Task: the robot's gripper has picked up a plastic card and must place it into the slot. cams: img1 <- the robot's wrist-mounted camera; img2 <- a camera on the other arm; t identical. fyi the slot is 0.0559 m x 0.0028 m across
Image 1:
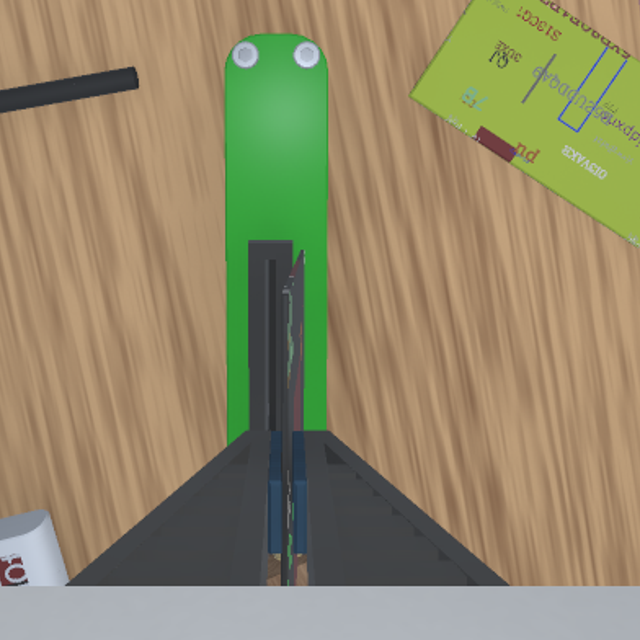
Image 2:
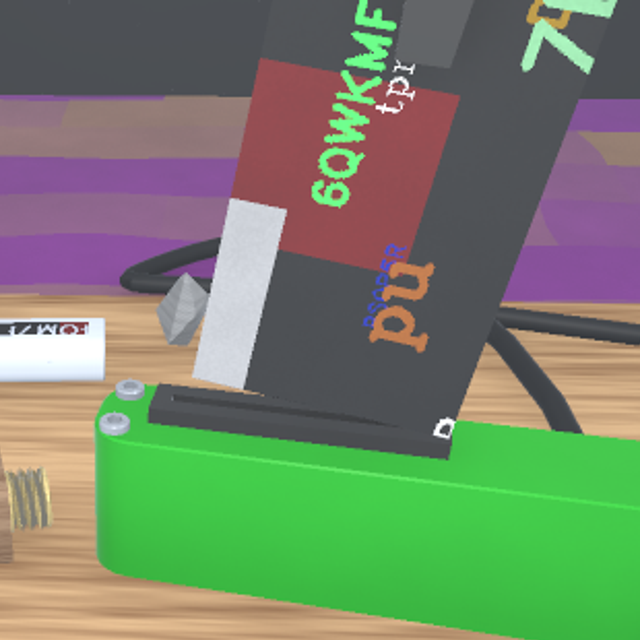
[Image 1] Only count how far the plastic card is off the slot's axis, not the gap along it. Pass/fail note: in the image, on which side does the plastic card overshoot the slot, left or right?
Right

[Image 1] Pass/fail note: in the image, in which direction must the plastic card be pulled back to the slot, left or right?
Left

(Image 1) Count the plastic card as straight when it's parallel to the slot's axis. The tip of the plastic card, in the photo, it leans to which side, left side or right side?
right

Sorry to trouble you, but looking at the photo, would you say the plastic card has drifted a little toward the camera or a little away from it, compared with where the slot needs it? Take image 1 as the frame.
toward

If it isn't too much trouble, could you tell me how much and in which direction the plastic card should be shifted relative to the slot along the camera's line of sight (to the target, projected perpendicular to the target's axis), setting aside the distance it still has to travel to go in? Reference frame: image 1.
4.4 mm away from the camera

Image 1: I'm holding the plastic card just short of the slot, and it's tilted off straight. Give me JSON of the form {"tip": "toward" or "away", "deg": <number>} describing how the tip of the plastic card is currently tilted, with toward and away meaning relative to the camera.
{"tip": "away", "deg": 8}

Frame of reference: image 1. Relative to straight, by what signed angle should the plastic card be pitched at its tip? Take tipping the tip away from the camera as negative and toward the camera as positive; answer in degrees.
+8°
